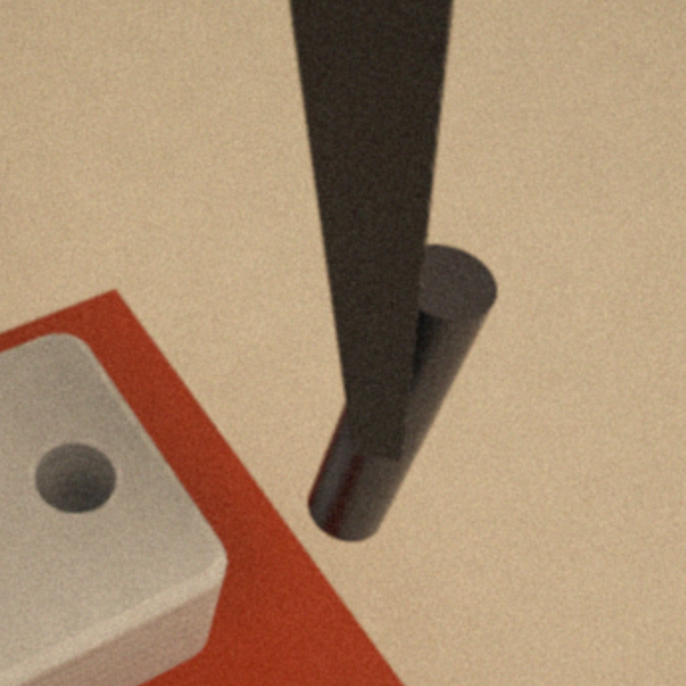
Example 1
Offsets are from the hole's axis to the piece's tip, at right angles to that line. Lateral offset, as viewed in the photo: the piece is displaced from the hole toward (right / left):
Right
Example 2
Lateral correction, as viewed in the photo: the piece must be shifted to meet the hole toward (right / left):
Left
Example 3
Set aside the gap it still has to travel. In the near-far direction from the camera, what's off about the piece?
It's too near the camera.
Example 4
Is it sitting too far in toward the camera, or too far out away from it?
Too far in toward the camera
